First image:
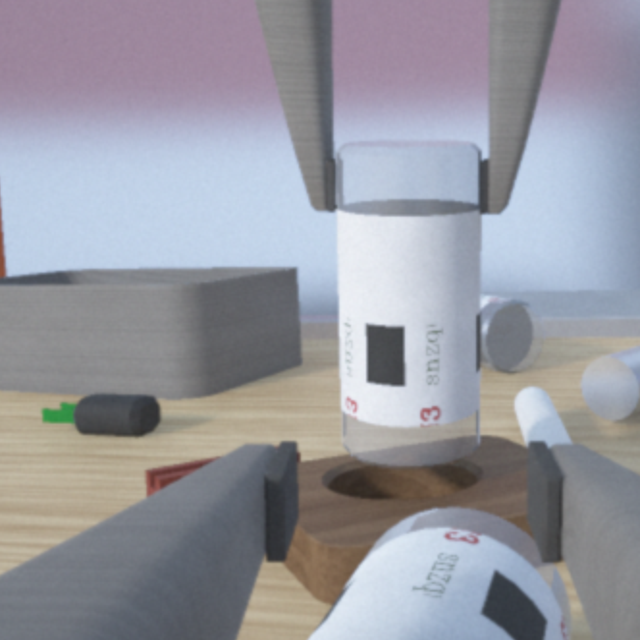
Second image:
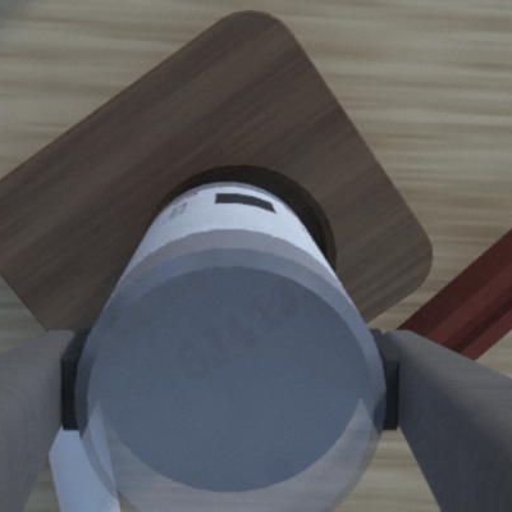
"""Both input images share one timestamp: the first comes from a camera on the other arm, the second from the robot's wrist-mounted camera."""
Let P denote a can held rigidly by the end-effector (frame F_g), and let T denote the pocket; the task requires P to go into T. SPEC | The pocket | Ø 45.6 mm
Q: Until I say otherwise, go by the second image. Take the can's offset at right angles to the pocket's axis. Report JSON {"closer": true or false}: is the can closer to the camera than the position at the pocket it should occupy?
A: {"closer": true}
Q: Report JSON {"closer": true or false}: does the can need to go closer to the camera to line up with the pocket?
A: {"closer": false}
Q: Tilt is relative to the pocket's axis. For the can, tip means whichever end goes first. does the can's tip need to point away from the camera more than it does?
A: no
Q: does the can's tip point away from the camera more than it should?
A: yes
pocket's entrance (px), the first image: [402, 475]
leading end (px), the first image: [411, 446]
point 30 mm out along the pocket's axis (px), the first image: [398, 377]
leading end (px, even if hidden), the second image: [226, 267]
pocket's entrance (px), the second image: [238, 262]
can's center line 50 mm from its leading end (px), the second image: [228, 323]
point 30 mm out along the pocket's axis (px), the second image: [248, 303]
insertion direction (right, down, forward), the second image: [-0.05, -0.23, 0.97]
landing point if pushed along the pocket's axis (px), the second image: [224, 255]
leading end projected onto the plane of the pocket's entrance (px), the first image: [412, 476]
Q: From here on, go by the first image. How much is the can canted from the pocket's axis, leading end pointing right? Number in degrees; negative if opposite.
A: -2
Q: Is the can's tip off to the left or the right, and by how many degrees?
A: The left, 2°
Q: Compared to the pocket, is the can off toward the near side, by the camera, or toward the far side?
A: Toward the near side, 2 mm.
